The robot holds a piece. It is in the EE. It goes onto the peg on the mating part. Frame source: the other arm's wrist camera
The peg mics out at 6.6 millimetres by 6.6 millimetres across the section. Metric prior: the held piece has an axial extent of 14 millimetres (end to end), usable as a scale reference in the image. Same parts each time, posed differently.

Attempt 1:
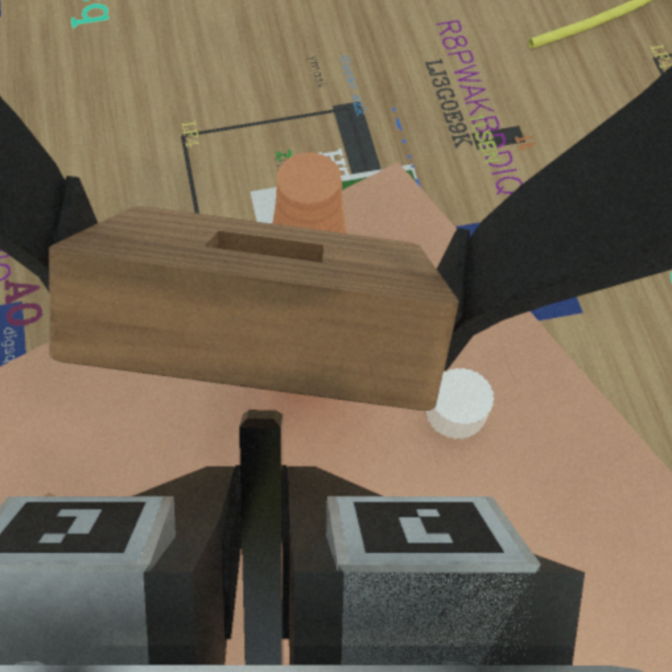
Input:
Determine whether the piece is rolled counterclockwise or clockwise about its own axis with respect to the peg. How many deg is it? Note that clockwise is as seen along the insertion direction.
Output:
0°
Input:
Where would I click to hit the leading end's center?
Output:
(257, 336)
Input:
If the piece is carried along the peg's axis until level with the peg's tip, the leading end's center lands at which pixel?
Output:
(258, 409)
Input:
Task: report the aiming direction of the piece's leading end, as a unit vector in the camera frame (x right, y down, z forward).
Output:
[-0.12, 0.91, 0.41]
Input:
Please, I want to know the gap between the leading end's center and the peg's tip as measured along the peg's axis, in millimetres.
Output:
12 mm

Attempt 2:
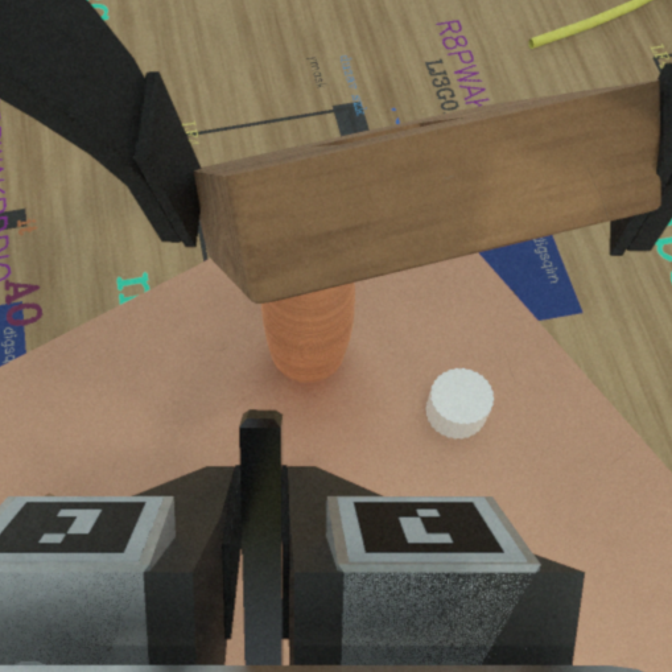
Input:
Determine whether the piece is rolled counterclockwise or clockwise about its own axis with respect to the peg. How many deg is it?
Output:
counterclockwise, 14°
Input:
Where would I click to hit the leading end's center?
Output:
(396, 236)
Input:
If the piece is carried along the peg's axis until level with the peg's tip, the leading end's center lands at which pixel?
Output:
(387, 418)
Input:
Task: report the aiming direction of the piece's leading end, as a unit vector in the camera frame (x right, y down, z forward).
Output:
[0.20, 0.90, 0.39]
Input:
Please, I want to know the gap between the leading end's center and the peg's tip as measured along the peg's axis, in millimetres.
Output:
28 mm

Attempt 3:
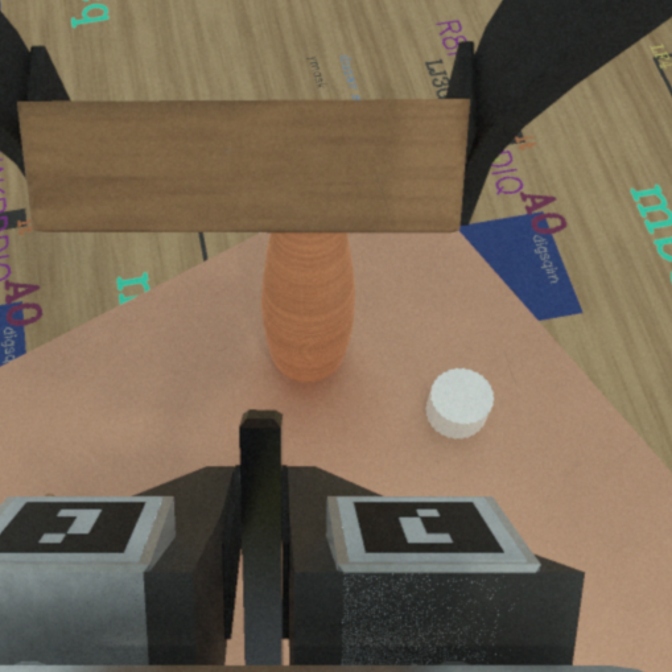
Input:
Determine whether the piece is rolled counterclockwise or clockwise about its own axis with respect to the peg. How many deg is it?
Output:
0°
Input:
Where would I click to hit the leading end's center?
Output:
(258, 212)
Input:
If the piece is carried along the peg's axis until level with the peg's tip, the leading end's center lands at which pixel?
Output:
(261, 413)
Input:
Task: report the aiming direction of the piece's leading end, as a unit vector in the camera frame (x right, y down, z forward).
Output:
[0.00, 0.92, 0.38]
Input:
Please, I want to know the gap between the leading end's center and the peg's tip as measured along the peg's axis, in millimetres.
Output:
31 mm

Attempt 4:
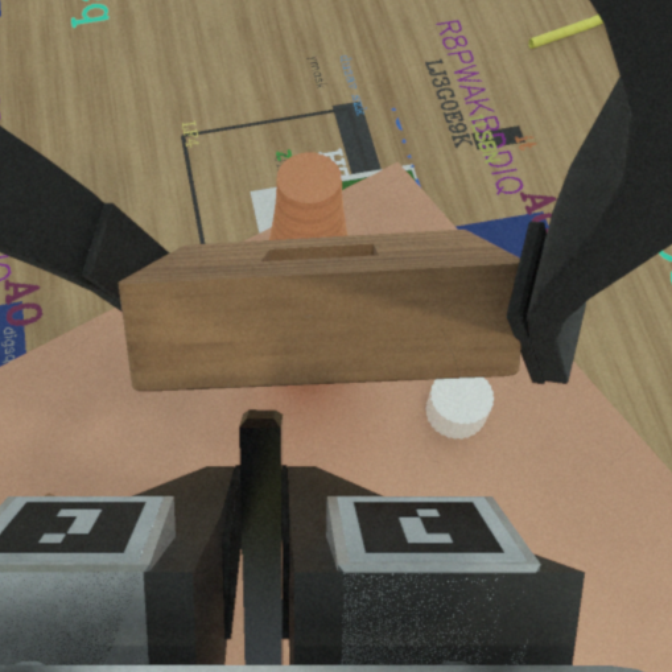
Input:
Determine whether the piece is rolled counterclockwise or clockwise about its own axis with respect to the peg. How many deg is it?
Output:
0°
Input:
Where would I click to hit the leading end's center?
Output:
(324, 343)
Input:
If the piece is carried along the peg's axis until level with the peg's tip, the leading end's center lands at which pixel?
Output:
(322, 407)
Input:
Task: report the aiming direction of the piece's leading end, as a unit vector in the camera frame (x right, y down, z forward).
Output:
[0.06, 0.93, 0.35]
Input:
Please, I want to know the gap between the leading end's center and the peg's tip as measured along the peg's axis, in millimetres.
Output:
11 mm

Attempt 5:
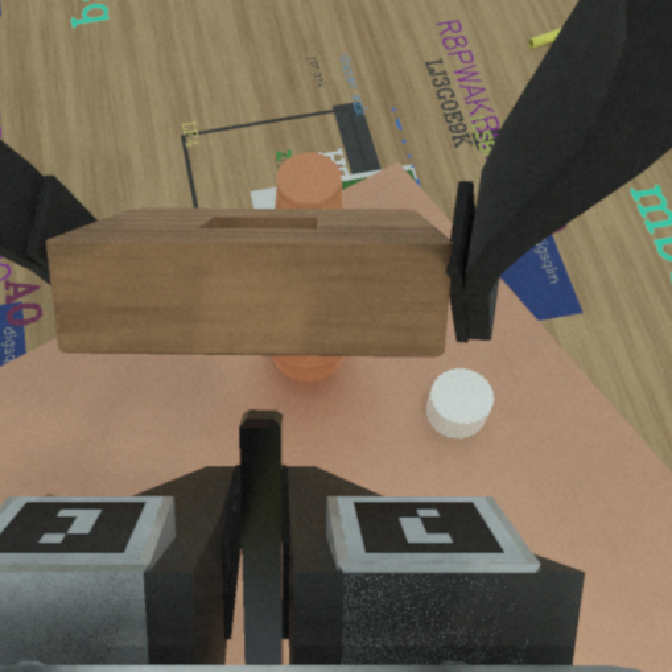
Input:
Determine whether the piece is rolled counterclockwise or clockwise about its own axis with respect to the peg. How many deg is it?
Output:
0°
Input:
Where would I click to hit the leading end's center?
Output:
(262, 314)
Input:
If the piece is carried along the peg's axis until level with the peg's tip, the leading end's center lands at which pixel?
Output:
(263, 405)
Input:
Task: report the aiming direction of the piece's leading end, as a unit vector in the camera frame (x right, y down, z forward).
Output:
[0.00, 0.92, 0.38]
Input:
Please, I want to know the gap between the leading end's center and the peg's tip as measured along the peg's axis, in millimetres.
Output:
15 mm

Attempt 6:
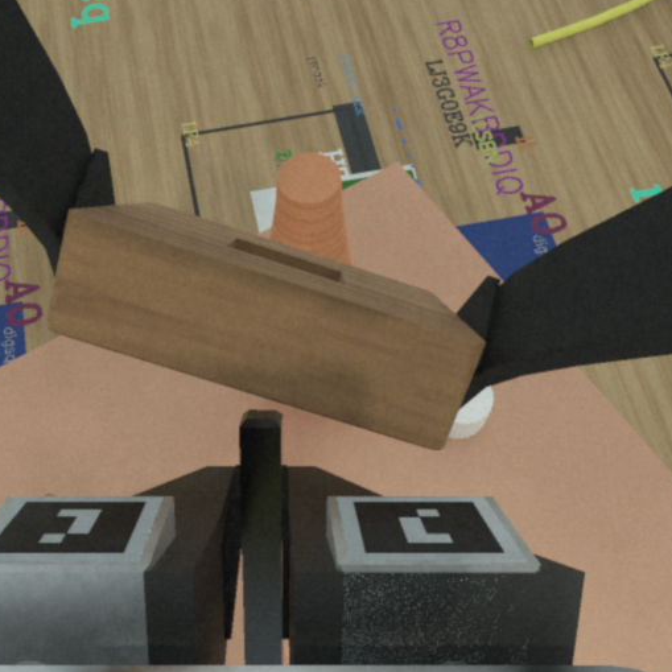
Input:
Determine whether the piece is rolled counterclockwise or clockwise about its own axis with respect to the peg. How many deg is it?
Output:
0°
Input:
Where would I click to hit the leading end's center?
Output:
(260, 351)
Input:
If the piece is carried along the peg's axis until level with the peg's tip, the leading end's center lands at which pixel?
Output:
(261, 423)
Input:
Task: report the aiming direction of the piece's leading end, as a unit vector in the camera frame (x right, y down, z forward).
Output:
[-0.29, 0.90, 0.33]
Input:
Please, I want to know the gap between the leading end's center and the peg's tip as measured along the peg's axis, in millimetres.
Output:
11 mm

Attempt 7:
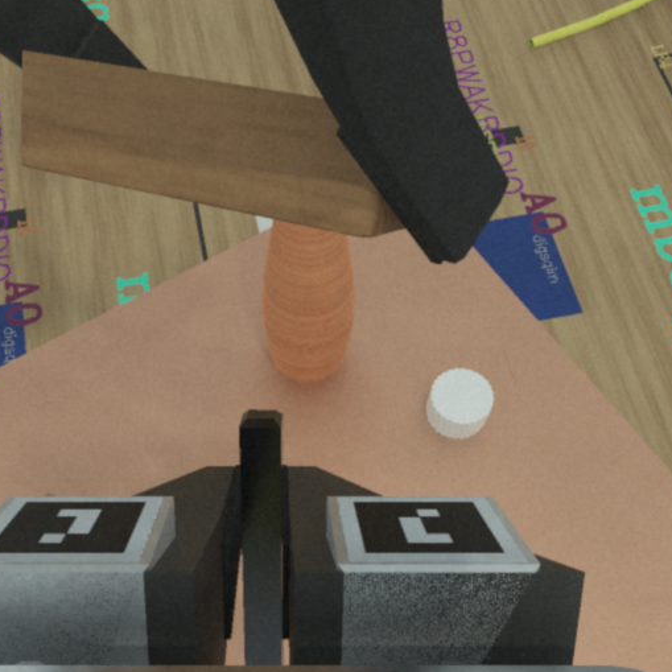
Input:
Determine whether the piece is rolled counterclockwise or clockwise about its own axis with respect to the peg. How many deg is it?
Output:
clockwise, 20°
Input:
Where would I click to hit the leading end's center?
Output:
(259, 193)
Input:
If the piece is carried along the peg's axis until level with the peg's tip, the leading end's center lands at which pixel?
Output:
(261, 399)
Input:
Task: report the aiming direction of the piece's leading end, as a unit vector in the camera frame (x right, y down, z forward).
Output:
[-0.15, 0.90, 0.40]
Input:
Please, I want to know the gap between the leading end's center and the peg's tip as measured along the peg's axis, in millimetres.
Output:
33 mm

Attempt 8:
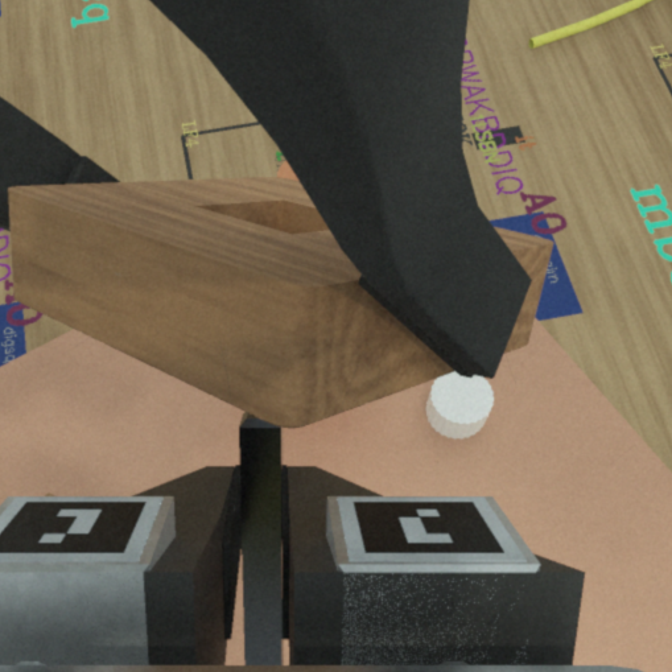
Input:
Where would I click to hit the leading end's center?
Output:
(276, 321)
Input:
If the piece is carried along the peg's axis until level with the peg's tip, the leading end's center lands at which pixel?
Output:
(277, 444)
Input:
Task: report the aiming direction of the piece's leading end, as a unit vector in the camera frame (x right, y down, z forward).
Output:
[-0.10, 0.88, 0.45]
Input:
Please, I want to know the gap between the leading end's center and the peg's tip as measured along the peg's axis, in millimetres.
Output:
18 mm
